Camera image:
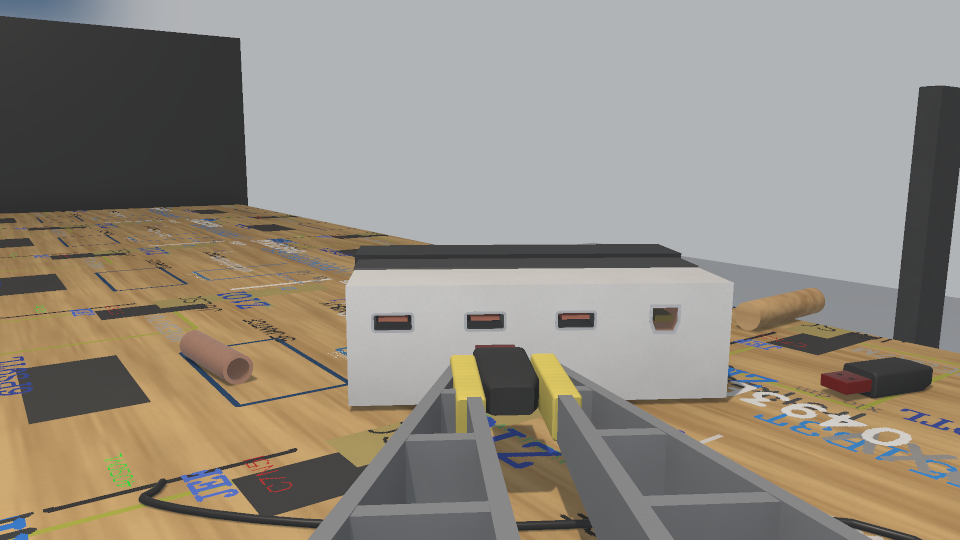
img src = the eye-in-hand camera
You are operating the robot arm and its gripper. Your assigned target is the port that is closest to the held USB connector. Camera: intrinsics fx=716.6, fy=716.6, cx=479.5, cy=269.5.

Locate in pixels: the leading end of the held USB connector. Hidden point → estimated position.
[494, 351]
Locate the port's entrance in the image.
[485, 321]
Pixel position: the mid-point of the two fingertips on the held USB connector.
[502, 373]
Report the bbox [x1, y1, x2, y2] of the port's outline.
[466, 313, 504, 329]
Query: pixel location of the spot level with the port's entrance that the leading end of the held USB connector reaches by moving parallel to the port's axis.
[487, 330]
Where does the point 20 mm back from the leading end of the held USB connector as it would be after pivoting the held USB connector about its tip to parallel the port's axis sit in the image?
[502, 371]
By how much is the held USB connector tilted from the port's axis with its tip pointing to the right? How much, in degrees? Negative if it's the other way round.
0
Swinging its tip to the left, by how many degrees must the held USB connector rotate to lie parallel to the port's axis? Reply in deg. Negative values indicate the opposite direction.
0
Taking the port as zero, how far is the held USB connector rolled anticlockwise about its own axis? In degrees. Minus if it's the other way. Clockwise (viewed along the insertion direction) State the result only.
0
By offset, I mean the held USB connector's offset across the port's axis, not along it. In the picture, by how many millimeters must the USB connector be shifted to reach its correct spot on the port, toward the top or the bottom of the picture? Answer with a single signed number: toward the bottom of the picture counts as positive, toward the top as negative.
-3.0 mm
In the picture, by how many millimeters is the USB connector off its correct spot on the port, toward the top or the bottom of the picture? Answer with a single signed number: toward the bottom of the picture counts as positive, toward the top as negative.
+3.0 mm
